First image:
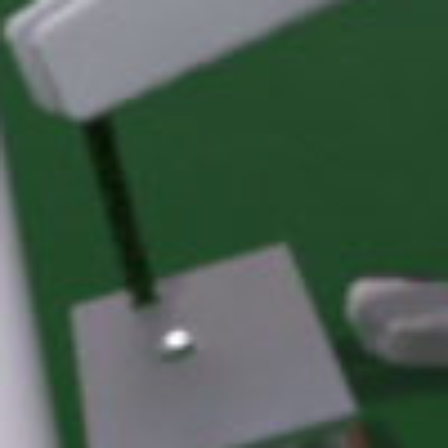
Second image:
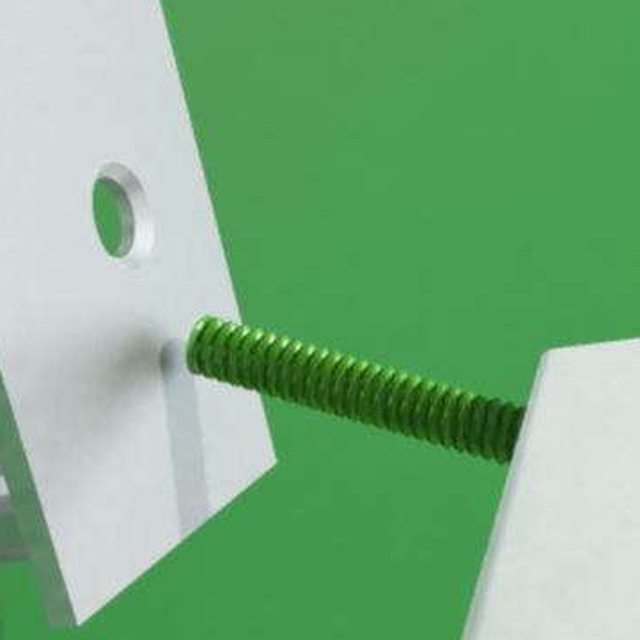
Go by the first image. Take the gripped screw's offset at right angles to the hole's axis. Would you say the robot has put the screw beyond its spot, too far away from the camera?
Yes
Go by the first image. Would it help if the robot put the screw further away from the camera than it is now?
No
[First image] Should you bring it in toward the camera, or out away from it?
In toward the camera
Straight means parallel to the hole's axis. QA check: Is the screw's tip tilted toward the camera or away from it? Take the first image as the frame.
The tip is tilted 21.9° toward the camera.
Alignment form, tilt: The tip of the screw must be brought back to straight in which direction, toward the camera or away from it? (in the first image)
The tip must be brought back 21.9° away from the camera.
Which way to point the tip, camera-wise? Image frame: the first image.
Away from the camera.
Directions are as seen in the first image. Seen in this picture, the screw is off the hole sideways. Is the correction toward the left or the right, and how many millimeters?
Toward the right, 2 mm
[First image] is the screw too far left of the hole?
yes
